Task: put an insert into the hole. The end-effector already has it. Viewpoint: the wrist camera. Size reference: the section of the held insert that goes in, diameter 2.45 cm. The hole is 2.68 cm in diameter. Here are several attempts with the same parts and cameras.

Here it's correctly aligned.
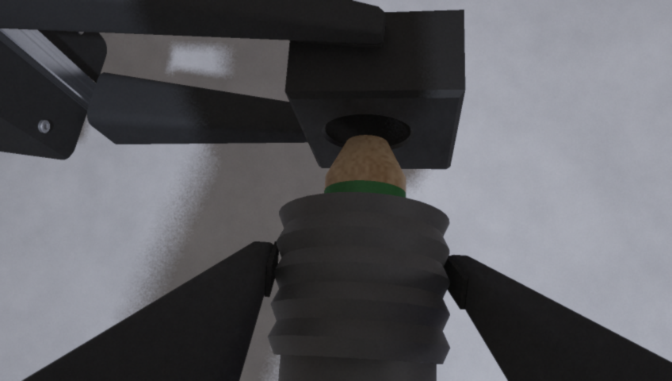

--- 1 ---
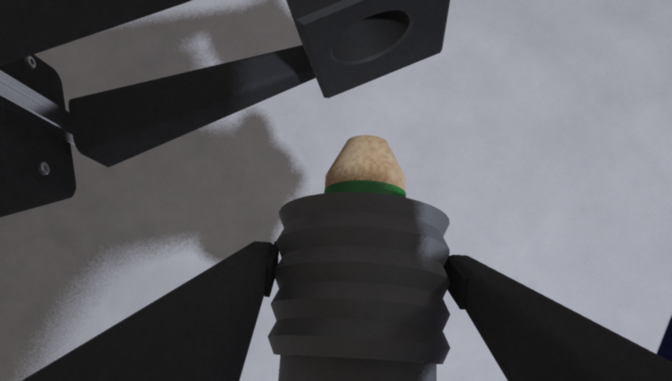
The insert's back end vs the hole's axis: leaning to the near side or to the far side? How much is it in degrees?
Near side, 9 degrees
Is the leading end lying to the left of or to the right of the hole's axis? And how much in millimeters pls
Left, 14.3 mm
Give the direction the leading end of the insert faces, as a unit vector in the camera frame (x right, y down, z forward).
[0.06, -0.95, 0.30]

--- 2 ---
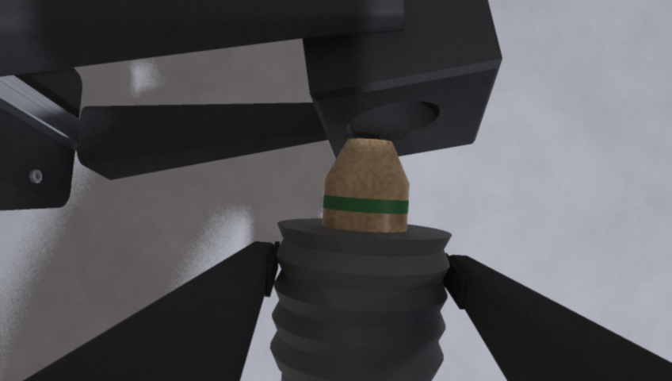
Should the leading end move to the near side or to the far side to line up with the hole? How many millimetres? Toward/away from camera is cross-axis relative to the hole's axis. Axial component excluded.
Far side, 2.5 mm
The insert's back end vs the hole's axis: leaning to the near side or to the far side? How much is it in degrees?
Far side, 16 degrees
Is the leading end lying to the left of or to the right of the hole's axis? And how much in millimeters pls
Left, 8.1 mm
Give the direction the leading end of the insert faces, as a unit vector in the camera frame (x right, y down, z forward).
[0.06, -1.00, -0.02]

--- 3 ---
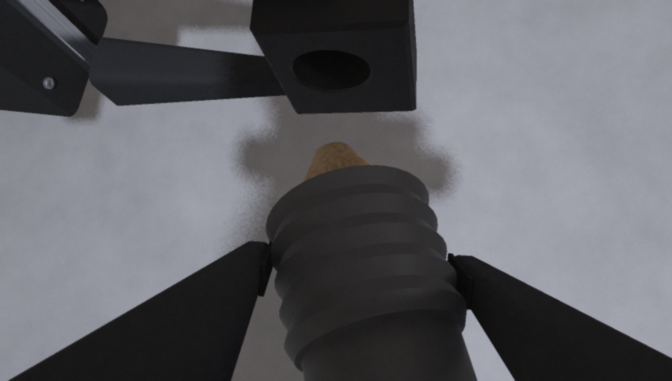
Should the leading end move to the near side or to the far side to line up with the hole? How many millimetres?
Far side, 0.1 mm
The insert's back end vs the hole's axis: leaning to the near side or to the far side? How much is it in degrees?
Near side, 15 degrees
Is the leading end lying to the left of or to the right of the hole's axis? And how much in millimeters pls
Right, 2.2 mm
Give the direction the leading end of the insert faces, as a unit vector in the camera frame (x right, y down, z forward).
[-0.20, -0.83, 0.52]

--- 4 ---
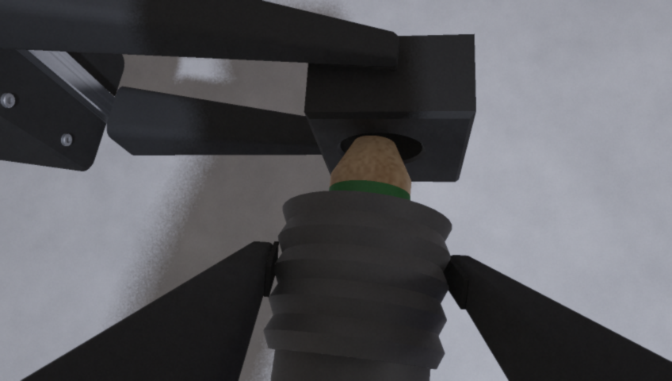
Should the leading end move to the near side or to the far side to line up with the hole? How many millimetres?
Far side, 8.8 mm
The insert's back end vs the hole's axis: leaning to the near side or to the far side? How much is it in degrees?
0 degrees
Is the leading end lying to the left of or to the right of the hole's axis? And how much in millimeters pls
Left, 2.1 mm
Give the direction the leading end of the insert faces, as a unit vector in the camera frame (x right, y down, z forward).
[0.12, -0.95, 0.30]

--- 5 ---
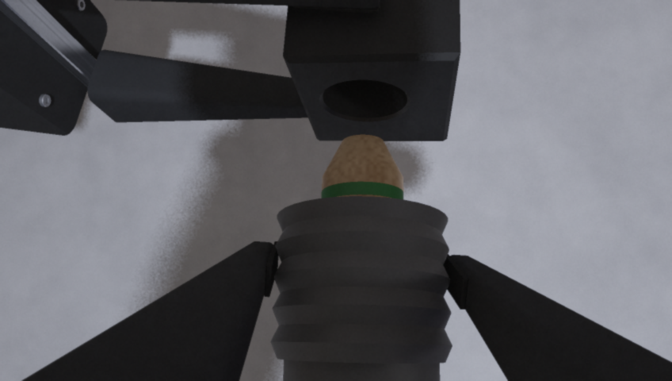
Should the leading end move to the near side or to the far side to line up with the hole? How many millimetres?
0.0 mm
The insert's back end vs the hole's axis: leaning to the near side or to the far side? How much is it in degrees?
Far side, 2 degrees
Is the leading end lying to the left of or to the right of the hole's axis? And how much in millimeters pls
0.0 mm
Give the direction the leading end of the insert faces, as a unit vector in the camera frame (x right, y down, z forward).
[0.02, -0.96, 0.27]

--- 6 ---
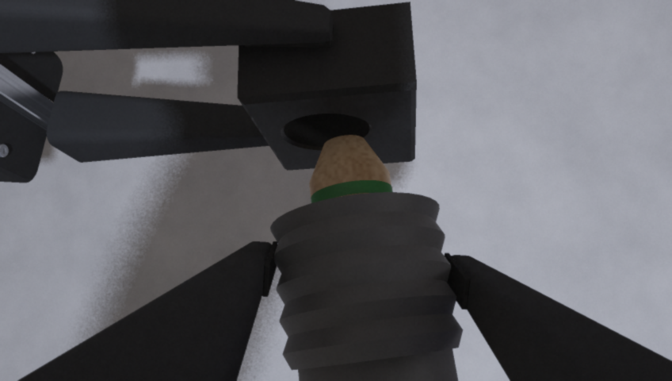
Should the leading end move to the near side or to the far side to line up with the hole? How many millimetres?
Near side, 0.3 mm
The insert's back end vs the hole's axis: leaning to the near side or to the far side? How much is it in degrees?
0 degrees
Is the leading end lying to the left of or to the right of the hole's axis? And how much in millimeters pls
Right, 5.3 mm
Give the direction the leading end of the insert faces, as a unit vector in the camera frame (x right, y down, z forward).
[-0.13, -0.95, 0.29]

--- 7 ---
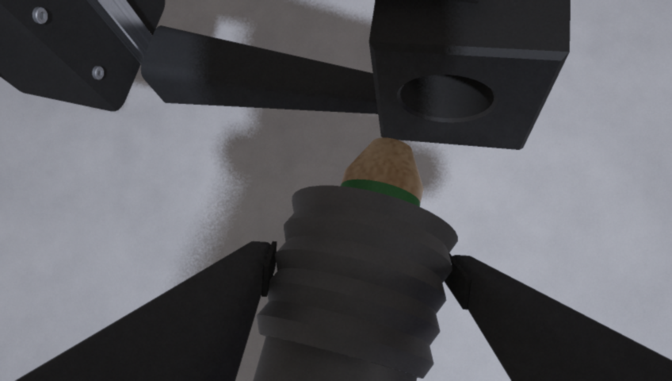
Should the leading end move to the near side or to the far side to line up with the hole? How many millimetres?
Near side, 12.9 mm
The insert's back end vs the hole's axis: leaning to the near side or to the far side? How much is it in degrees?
Near side, 1 degree
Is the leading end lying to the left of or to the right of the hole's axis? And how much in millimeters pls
Left, 14.4 mm
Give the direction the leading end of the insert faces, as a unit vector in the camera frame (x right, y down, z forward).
[0.25, -0.92, 0.30]
